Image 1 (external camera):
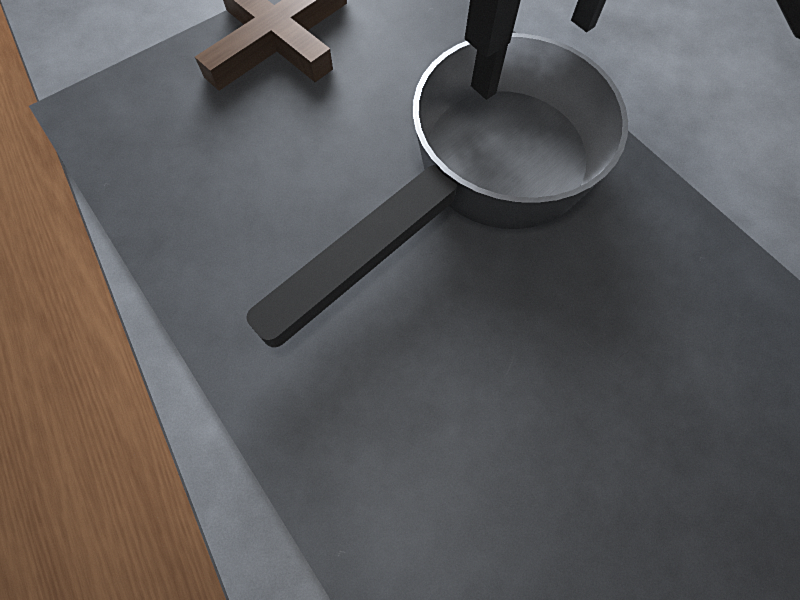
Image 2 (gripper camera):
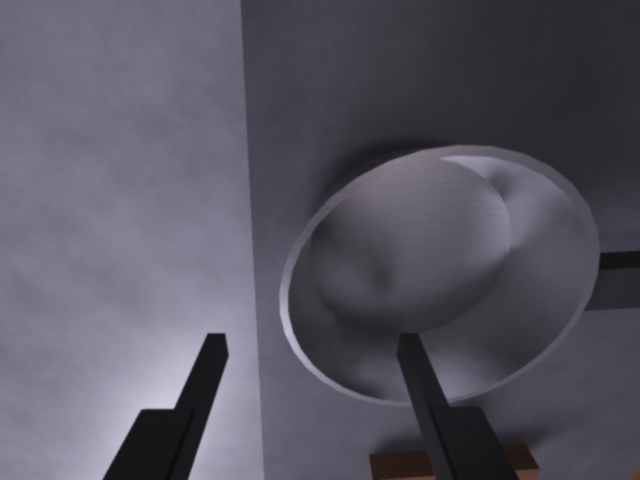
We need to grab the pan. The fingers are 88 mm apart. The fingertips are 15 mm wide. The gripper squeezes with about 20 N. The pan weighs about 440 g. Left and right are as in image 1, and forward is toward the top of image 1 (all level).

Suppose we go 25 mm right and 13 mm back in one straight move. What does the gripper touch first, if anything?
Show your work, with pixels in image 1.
Path of the gripper's tip: (534, 56) to (573, 71)
Height above the table: 31 mm to 31 mm
Nothing is in the way.
Answer: Nothing
